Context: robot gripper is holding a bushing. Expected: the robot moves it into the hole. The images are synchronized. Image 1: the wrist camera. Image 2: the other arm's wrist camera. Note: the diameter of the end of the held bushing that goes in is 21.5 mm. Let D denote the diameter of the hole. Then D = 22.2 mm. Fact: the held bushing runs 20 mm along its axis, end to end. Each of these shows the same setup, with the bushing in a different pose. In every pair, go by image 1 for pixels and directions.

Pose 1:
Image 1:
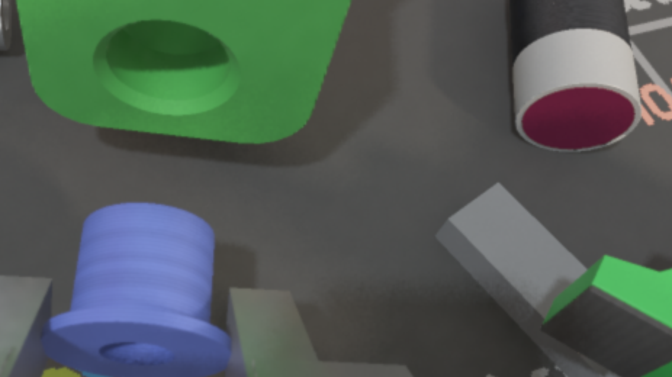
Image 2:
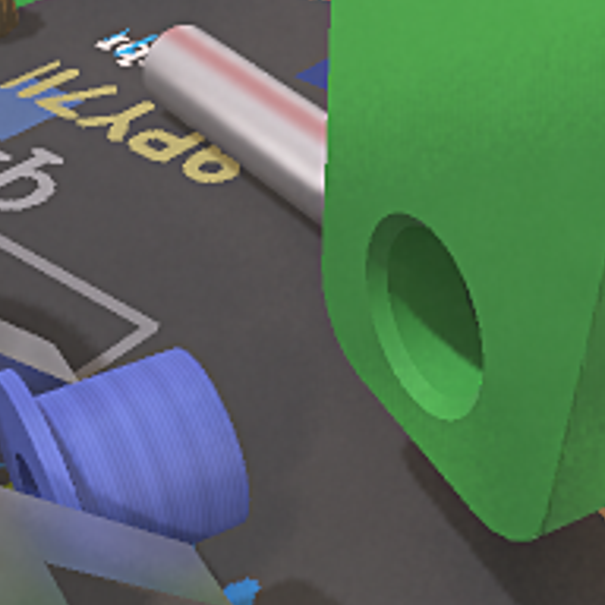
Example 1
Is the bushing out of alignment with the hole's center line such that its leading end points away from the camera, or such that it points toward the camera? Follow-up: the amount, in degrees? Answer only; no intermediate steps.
toward, 0.8°
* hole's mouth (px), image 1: x=166, y=71
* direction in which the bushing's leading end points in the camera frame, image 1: [0.05, -0.86, 0.51]

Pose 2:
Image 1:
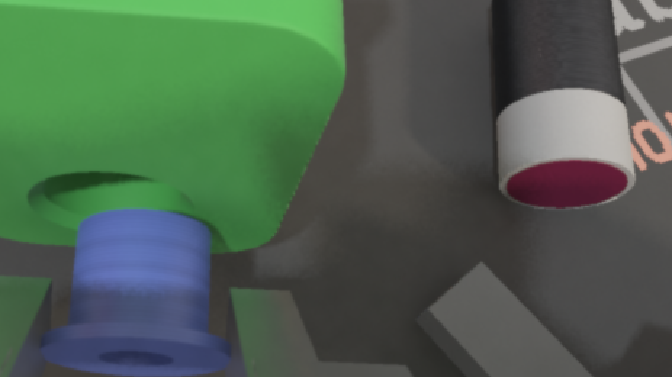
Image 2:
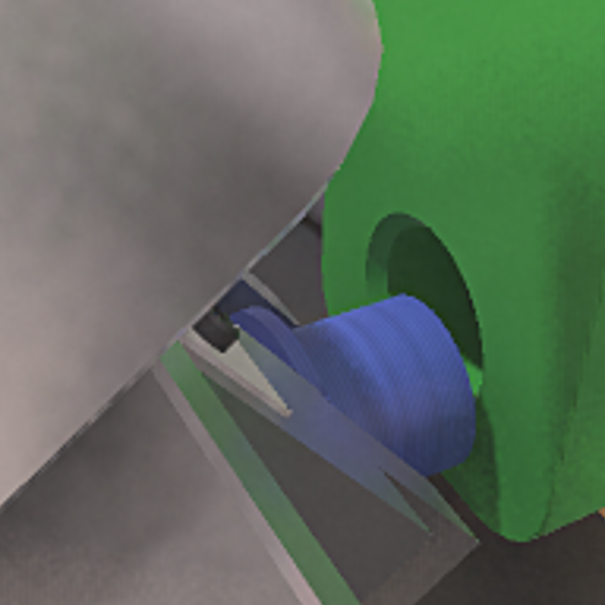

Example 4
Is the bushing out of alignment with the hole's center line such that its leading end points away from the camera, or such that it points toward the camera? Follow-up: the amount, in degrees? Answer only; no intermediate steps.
0.0°
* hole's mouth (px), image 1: x=111, y=206
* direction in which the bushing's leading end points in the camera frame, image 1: [0.03, -0.90, 0.42]
